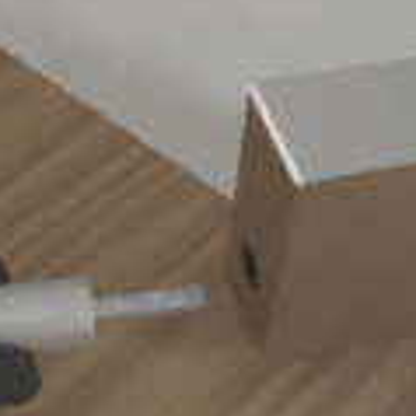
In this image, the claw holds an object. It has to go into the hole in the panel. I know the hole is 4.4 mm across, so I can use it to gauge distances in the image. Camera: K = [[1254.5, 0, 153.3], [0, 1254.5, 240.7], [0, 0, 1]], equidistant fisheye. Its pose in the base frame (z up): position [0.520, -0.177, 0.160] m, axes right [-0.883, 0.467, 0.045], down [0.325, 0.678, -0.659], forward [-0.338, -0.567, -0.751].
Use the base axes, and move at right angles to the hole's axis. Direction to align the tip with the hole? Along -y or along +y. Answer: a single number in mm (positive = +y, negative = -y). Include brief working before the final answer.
Move down in the image ≈ -3.2 mm, along [0.16, 0.78, -0.60]
Move farther from the camera ≈ -6.0 mm, along [-0.12, -0.59, -0.80]
y: -3.2 × 0.78 + -6.0 × -0.59 = 1.0 mm
Answer: 1.0
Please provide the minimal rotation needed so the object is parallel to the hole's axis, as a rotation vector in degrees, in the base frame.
[0, 2, 3]
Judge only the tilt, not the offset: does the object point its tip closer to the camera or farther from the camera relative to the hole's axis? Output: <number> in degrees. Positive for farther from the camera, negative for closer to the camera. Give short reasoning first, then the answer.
If it were straight, the object would be seen about 76° from end-on
It's seen about 76° from end-on
Its back end leans 76 - 76 = 0°
Answer: 0
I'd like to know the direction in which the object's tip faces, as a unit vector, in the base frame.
[-0.96, 0.26, -0.04]
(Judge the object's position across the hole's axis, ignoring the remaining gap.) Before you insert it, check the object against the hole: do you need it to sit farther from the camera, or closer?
Closer
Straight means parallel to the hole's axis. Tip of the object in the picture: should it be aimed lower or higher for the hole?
higher
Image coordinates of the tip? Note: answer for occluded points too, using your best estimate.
[205, 296]
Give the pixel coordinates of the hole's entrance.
[250, 265]
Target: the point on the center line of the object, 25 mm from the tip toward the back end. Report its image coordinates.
[41, 317]
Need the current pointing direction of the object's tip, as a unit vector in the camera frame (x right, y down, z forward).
[0.97, -0.11, 0.21]
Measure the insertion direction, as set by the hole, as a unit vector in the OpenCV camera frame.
[0.96, -0.18, 0.22]
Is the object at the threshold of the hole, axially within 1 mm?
no
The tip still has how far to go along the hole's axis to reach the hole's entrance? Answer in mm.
6.0 mm
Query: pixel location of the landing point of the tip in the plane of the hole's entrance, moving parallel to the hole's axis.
[243, 289]
